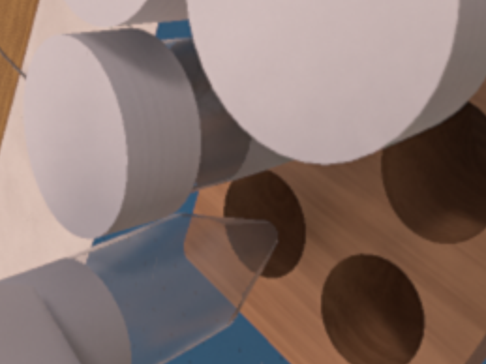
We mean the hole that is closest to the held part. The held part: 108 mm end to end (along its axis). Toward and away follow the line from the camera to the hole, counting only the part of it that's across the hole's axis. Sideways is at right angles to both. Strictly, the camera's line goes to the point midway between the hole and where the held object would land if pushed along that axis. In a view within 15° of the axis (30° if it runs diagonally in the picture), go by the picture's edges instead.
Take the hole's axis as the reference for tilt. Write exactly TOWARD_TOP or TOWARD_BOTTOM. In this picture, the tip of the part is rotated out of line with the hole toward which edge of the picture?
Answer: TOWARD_TOP

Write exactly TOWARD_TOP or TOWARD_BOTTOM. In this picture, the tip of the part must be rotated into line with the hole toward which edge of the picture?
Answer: TOWARD_BOTTOM

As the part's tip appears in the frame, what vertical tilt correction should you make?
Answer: Tip tilted down

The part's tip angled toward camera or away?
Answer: away

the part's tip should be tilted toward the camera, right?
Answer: yes

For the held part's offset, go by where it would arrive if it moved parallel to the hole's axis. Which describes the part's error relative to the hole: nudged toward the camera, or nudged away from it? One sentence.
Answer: It's nudged toward the camera.

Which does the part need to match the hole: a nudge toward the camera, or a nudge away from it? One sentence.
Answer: It needs a nudge away from the camera.

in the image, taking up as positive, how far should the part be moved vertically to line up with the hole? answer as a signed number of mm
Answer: +2.9 mm

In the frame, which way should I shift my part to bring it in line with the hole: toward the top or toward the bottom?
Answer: top
